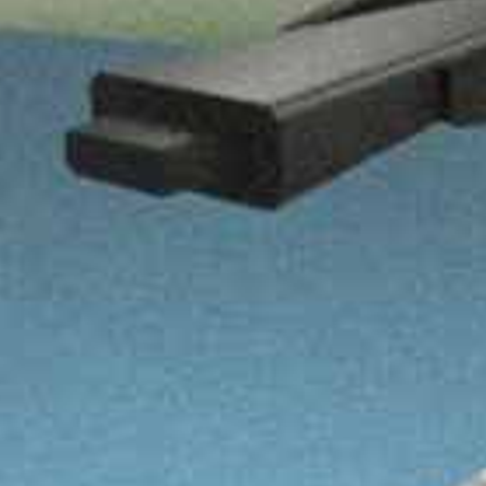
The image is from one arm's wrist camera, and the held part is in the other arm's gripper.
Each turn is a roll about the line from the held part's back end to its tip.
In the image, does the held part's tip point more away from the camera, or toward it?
Toward
